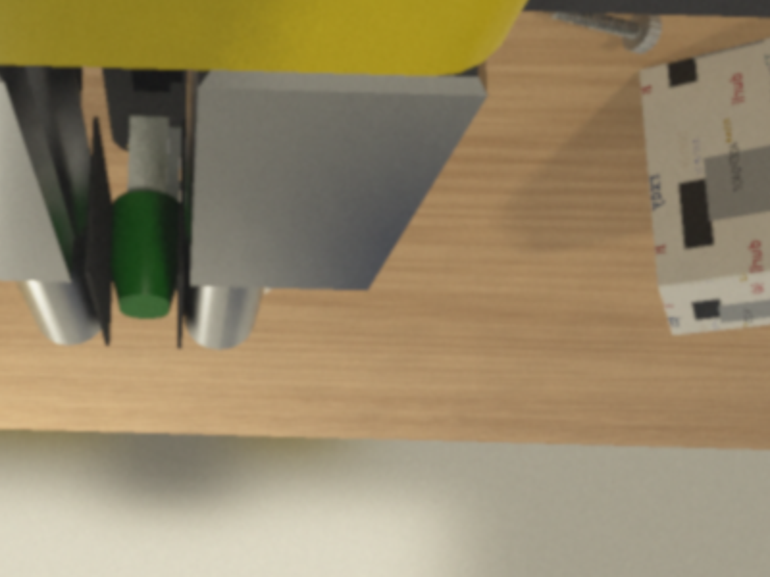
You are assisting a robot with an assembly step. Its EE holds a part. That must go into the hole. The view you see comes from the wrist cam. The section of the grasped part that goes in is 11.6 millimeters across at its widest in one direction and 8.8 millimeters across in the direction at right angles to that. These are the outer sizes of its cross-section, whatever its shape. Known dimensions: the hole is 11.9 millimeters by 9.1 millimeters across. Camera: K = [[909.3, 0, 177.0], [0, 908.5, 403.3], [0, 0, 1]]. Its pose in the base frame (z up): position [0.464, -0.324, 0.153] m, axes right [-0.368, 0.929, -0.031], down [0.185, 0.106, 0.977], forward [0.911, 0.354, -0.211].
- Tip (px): [150, 132]
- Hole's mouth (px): [150, 73]
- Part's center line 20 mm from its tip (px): [146, 237]
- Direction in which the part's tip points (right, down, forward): [0.03, -0.98, 0.22]
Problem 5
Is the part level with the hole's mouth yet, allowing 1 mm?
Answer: No
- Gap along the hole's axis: 0.99 cm
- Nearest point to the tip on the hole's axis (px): [148, 124]
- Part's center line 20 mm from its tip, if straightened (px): [146, 237]
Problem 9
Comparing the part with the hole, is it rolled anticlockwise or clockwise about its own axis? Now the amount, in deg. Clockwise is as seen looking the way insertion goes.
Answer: 0°
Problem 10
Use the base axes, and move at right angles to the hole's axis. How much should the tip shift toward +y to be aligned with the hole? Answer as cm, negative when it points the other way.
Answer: -0.13
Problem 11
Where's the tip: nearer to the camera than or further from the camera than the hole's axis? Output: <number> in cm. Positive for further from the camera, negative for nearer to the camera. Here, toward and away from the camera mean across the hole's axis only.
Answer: 0.30
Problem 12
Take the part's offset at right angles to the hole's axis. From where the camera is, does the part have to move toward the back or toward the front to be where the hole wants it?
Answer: front
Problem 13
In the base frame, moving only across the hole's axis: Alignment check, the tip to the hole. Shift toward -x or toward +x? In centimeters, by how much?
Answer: -x, 0.27 cm
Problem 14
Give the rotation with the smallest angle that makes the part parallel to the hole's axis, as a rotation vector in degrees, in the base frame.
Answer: [0, 0, 0]
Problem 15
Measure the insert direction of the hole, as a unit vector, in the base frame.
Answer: [0.00, 0.00, -1.00]
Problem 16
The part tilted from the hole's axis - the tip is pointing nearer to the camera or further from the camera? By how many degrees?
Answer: 0°
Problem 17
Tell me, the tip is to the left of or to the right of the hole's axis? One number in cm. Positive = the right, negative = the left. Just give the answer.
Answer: 0.03
